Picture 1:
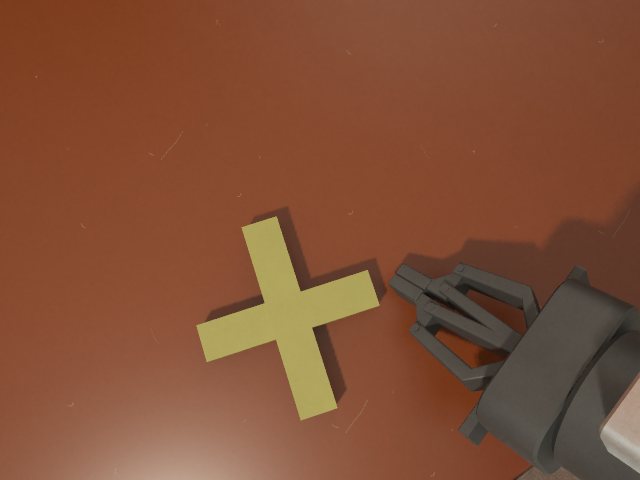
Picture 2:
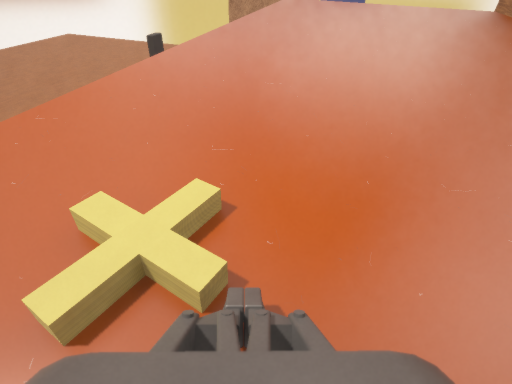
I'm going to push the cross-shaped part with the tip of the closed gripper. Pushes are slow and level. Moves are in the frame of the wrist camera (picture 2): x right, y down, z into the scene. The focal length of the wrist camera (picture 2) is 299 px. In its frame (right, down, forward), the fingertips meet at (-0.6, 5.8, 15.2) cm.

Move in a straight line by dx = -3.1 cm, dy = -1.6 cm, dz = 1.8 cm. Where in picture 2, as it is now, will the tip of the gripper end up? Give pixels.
(190, 266)

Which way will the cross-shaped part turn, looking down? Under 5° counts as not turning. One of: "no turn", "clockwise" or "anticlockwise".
no turn
